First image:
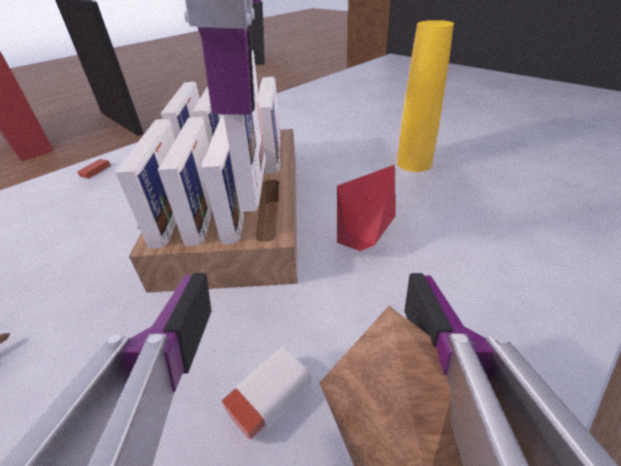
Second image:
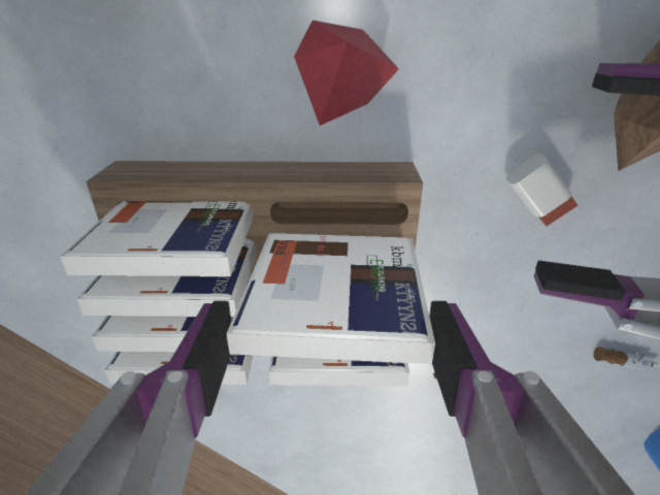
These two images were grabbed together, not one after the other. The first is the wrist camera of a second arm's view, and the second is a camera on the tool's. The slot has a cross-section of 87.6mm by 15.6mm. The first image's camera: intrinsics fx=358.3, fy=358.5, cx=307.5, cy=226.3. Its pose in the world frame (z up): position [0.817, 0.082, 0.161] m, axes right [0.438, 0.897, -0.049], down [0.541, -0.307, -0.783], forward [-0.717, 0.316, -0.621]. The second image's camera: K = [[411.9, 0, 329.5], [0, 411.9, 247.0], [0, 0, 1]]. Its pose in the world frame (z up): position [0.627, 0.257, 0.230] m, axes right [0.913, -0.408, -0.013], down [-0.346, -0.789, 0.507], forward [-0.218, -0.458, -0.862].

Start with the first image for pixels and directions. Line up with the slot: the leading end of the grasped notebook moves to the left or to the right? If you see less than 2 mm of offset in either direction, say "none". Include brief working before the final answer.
Leading end at (254, 181), slot at (268, 207)
Gap along the axis ≈ 24.7 mm
Pushed straight in, it lands at (258, 207)
Its miss has a component of 10.2 px to the left
Scale that way ≈ 1.22 px/mm
Offset = 10.2 / 1.22 = 8.4 mm
Answer: right

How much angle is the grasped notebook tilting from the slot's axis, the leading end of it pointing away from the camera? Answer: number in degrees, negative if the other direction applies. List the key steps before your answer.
If it were straight, the grasped notebook would be seen about 60° from end-on
It's seen about 63° from end-on
Its rear end leans 63 - 60 = 3° further from the camera, so its leading end points nearer to the camera
Answer: -3

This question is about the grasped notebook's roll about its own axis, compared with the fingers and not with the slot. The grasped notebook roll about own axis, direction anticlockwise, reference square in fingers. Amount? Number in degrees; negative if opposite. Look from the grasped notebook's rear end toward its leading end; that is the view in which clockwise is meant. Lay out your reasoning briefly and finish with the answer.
Across its leading end, its midline runs from (246, 182) to (261, 181)
Square in the fingers, that would run from (246, 182) to (261, 181)
So it's rolled about 0°
Answer: 0

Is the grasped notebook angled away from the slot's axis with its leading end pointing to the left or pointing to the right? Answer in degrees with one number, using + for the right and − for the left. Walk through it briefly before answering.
Leading end at (254, 181)
50 mm back along its center line: (245, 118)
If it were straight, that would be at (243, 119)
The difference has a component of 1.5 px to the right
At about 1.45 px/mm, that's 1.5 / 1.45 = 1.0 mm
Its rear end leans asin(1.0 / 50) = 1° that way, so its leading end points to the left
Answer: -1

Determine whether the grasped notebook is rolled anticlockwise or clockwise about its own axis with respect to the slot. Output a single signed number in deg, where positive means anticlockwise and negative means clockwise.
0

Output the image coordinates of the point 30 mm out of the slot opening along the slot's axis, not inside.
(264, 175)

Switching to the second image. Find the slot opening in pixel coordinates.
(339, 213)

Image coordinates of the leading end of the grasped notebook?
(338, 244)

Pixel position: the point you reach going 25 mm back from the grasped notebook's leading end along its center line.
(336, 266)

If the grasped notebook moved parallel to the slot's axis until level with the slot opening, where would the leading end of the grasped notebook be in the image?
(338, 225)

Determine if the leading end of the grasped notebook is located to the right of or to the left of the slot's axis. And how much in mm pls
0.4 mm left

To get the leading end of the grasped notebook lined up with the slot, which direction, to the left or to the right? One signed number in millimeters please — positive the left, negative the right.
-0.4
